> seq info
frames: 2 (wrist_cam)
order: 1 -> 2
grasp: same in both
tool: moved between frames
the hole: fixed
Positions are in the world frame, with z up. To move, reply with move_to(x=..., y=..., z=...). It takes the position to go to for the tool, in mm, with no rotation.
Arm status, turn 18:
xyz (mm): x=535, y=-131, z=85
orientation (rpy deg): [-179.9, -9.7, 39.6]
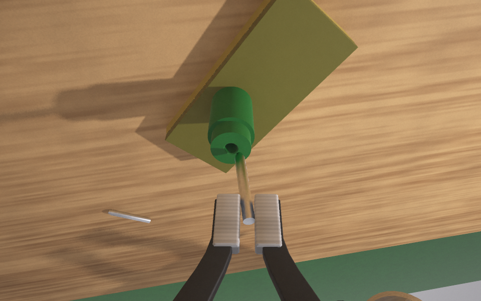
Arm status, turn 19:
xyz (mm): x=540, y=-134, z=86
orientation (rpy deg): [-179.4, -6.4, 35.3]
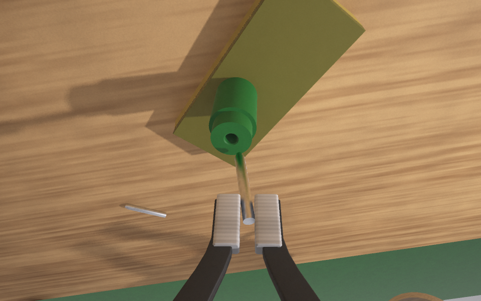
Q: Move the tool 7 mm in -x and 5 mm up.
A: move_to(x=533, y=-134, z=91)

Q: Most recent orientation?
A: [-179.4, -6.4, 35.3]

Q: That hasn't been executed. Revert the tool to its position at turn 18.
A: move_to(x=535, y=-131, z=85)
